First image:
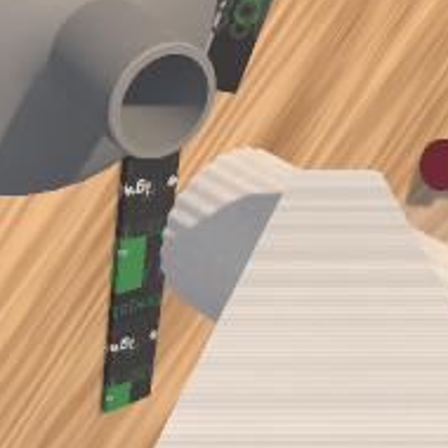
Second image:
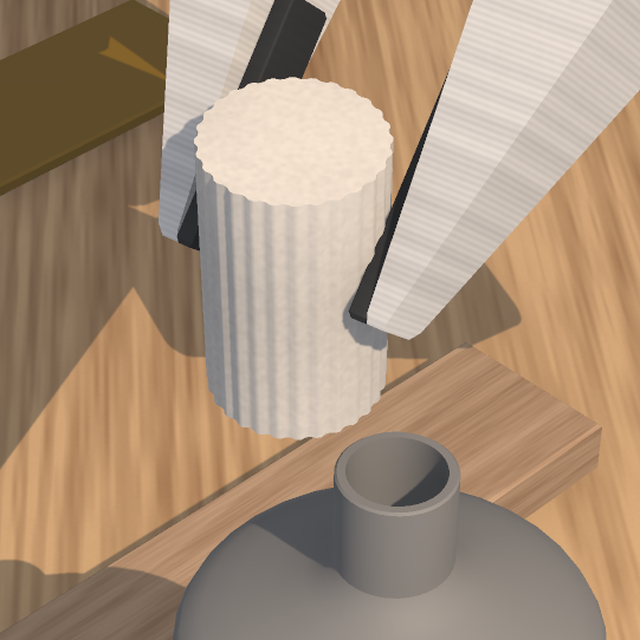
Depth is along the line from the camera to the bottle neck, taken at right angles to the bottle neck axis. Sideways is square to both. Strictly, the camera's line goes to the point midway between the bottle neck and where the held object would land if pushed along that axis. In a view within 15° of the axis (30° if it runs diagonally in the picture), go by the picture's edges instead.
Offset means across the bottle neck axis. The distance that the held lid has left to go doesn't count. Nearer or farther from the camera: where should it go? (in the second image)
nearer
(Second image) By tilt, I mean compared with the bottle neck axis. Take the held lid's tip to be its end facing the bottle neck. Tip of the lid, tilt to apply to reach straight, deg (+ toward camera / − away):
7°
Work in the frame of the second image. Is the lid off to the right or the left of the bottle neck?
It's off to the left.
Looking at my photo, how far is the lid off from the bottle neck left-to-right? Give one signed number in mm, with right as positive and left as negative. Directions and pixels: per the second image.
-10.4 mm
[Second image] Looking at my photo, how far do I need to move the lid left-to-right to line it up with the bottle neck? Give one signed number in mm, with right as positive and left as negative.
+10.4 mm
